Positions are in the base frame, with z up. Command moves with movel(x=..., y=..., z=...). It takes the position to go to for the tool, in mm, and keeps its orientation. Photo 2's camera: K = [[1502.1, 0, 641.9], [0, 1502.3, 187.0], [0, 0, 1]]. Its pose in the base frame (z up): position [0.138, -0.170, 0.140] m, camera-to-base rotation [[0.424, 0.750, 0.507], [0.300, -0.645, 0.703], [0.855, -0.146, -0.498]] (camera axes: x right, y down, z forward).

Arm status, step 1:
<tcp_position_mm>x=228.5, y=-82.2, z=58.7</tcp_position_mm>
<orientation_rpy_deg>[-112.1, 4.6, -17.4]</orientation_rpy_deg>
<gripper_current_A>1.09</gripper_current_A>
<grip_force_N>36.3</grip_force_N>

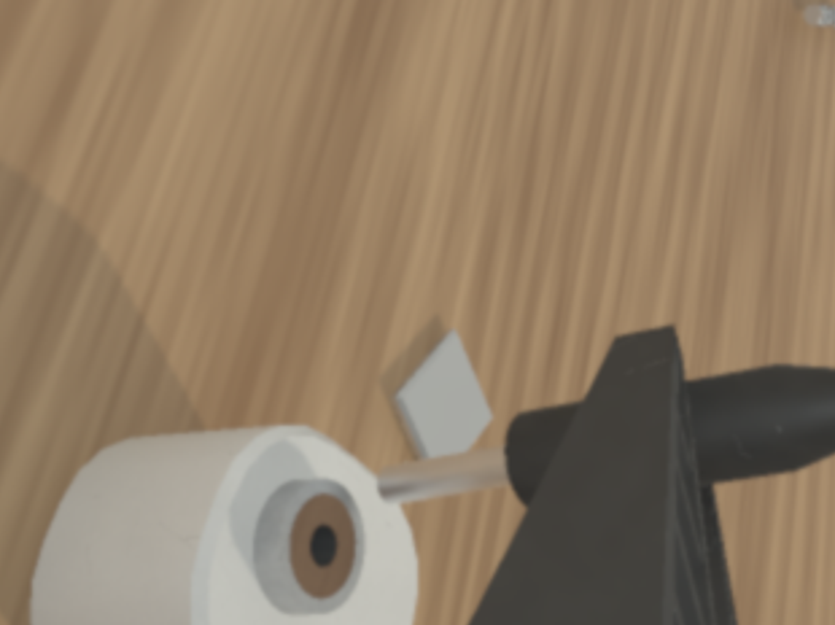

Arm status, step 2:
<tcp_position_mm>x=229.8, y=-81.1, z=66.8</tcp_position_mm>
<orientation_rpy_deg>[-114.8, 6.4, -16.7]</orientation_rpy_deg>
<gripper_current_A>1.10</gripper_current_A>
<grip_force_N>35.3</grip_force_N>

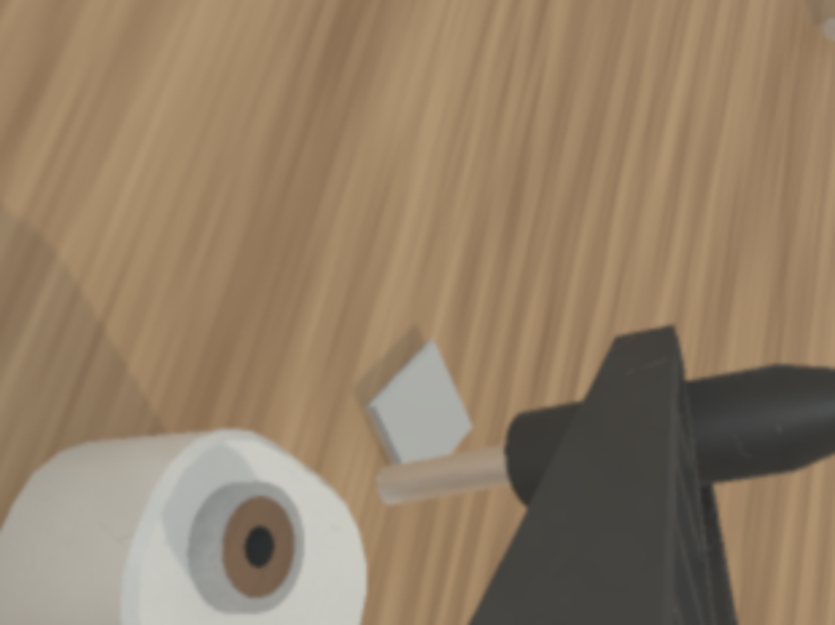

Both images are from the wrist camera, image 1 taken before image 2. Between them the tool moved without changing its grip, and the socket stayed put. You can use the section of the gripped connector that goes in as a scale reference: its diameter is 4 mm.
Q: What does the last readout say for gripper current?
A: 1.10 A
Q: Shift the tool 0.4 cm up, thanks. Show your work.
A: Now at x=229.8, y=-81.1, z=66.8
Move by x=0.0, y=0.0, z=4.0
x: 229.8 + 0.0 = 229.8
y: -81.1 + 0.0 = -81.1
z: 66.8 + 4.0 = 70.8
Answer: movel(x=229.8, y=-81.1, z=70.8)
